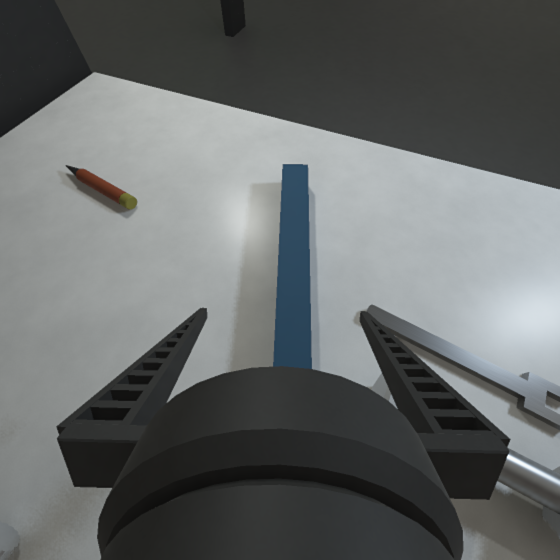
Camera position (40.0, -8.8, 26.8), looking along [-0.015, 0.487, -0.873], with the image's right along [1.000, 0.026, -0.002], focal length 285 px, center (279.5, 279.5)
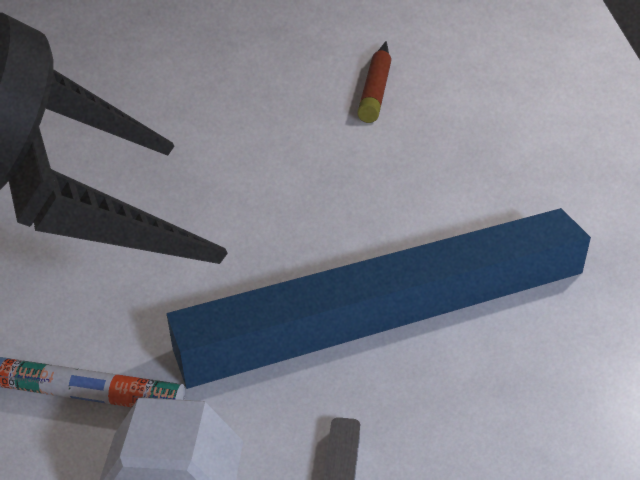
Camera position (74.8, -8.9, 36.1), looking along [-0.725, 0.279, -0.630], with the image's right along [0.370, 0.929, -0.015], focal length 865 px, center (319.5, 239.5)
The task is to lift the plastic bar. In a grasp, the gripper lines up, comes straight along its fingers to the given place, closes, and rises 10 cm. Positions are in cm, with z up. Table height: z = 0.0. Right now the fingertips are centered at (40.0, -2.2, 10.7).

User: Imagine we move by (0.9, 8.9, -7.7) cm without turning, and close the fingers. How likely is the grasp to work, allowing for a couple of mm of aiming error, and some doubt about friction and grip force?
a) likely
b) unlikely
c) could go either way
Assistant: c
